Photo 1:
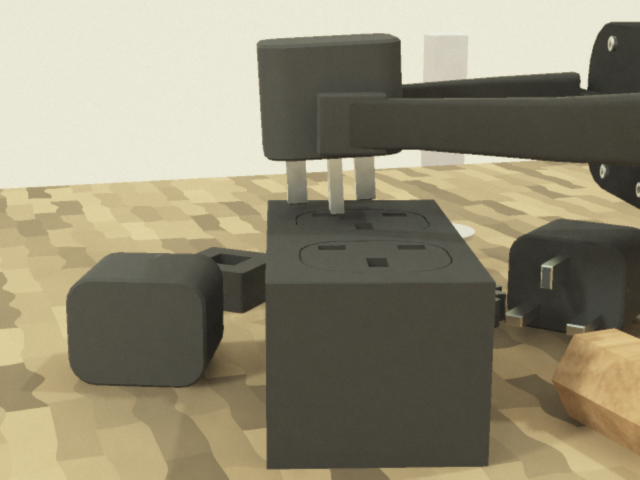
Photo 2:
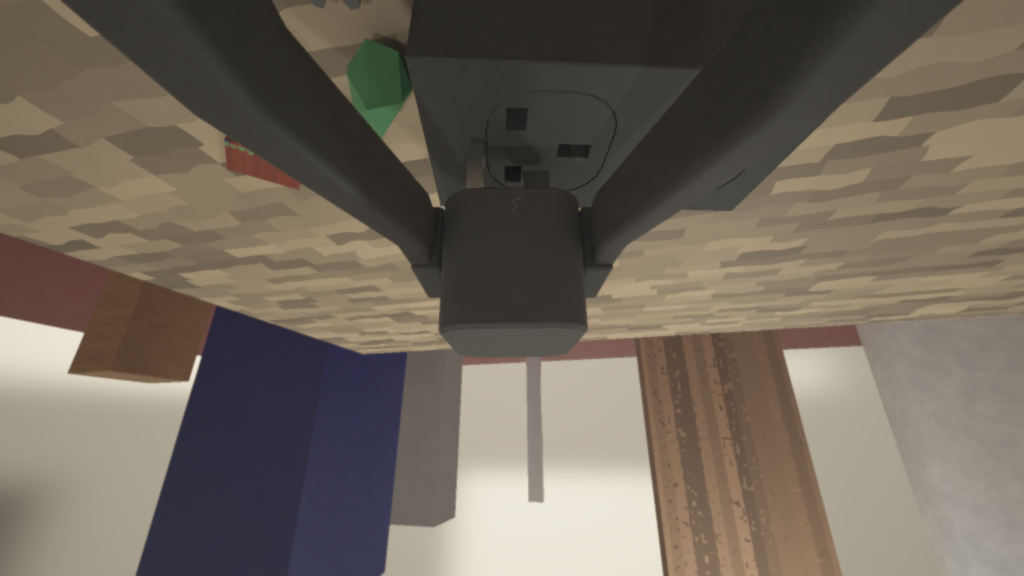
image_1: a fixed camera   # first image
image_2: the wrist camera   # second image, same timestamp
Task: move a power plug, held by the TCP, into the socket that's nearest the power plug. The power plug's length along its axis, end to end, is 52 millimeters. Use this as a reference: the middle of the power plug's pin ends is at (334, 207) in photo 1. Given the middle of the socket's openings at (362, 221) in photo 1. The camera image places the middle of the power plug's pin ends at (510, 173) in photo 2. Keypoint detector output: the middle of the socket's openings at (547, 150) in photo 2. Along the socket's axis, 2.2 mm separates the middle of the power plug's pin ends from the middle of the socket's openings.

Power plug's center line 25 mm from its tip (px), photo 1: (330, 128)
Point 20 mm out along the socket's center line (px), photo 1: (362, 156)
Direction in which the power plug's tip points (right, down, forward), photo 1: [0.05, 0.97, 0.24]
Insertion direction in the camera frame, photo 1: [0.00, 0.97, 0.22]
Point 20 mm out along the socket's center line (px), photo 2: (550, 209)
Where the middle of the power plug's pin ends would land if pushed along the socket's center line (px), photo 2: (510, 167)
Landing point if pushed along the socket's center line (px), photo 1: (334, 214)
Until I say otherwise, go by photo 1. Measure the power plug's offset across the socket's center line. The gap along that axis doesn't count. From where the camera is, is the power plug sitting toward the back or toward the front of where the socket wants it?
back
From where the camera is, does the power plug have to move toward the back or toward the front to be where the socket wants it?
front
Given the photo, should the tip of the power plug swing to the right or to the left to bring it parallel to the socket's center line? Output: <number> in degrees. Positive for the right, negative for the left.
-3
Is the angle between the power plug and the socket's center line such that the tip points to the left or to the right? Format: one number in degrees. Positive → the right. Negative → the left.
3
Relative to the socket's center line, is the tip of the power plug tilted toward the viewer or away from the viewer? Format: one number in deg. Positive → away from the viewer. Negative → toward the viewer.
1
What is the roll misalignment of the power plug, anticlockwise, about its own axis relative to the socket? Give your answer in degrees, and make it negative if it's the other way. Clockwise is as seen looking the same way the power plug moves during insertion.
2
